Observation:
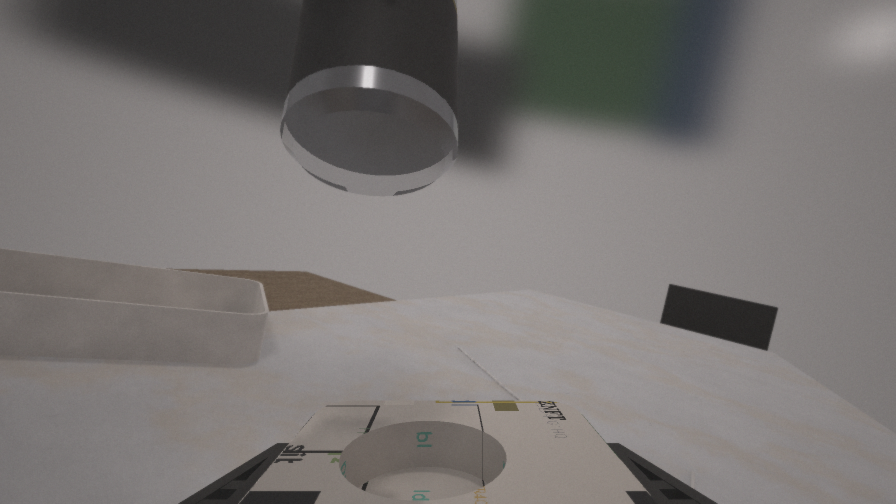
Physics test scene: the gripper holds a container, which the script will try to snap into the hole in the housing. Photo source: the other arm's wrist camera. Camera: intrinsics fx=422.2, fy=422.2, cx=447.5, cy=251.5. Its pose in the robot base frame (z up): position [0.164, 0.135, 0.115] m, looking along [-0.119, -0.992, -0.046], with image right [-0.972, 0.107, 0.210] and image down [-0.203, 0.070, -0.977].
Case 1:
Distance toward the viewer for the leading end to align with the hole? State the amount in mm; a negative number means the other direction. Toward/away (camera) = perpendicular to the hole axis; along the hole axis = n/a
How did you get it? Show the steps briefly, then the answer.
Leading end at [370, 160], hole at [423, 453]
Gap along the axis ≈ 47.8 mm
Pushed straight in, it lands at [370, 474]
Its miss has a component of 18.8 px toward the viewer
Scale that way ≈ 3.05 px/mm
Offset = 18.8 / 3.05 = 6.2 mm
Answer: -6.2

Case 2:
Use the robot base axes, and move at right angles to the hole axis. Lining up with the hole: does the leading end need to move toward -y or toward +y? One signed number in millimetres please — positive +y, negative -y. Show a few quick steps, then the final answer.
Move to the right ≈ 8.4 mm, along [-0.98, -0.01, 0.20]
Move away from the viewer ≈ 6.2 mm, along [-0.01, -1.00, -0.08]
y: 8.4 × -0.01 + 6.2 × -1.0 = -6.3 mm
Answer: -6.3

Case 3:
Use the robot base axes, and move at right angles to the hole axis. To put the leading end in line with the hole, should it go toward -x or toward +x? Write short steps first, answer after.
Move to the right ≈ 8.4 mm, along [-0.98, -0.01, 0.20]
Move away from the viewer ≈ 6.2 mm, along [-0.01, -1.00, -0.08]
x: 8.4 × -0.98 + 6.2 × -0.01 = -8.3 mm
Answer: -x

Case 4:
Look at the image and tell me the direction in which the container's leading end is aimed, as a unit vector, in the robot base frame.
[-0.14, 0.42, -0.89]

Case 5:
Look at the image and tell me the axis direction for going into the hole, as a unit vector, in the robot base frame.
[-0.20, 0.08, -0.98]

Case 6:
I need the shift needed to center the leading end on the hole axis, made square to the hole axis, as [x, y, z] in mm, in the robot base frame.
[-8.3, -6.2, 1.2]

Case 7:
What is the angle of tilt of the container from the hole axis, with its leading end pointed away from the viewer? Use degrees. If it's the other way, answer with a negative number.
-21

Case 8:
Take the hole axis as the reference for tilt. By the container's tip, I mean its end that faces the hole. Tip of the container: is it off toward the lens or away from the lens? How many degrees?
Toward the lens, 21°

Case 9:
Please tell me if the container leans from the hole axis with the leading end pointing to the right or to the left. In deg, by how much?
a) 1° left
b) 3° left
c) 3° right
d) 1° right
b

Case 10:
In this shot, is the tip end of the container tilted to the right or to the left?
It's tilted to the left.

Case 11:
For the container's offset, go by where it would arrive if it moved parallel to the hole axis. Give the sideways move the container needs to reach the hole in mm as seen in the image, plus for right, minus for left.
+8.4 mm

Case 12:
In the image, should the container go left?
No
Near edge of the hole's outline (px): [429, 500]
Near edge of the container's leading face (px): [367, 111]
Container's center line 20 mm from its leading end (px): [379, 59]
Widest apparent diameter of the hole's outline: 167 px
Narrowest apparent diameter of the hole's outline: 79 px
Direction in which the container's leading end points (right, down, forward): [0.00, 0.93, -0.36]
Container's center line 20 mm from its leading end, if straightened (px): [371, 30]
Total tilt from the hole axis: 21°
